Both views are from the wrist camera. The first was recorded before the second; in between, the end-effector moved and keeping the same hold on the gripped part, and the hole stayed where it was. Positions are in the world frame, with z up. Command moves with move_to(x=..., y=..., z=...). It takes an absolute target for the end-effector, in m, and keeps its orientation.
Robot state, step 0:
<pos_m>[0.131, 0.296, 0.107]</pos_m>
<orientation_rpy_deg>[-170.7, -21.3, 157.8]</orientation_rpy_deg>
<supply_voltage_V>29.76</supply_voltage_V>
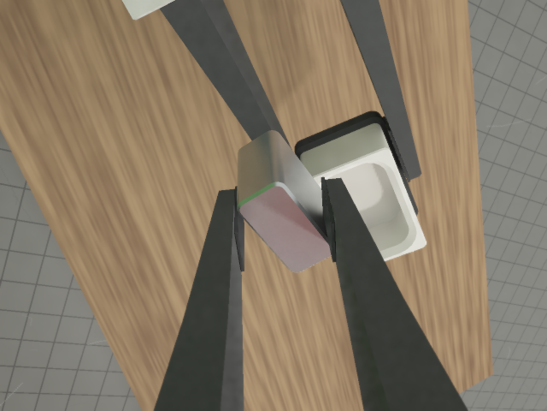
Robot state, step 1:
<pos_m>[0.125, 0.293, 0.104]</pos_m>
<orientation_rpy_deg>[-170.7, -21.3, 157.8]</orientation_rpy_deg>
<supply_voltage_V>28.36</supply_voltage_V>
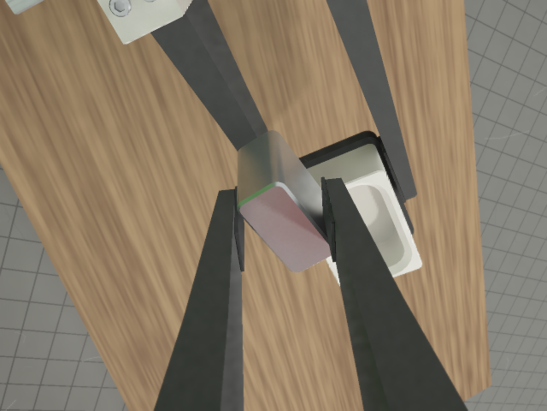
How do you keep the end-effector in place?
move_to(x=0.125, y=0.293, z=0.104)
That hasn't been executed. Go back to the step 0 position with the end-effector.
move_to(x=0.131, y=0.296, z=0.107)
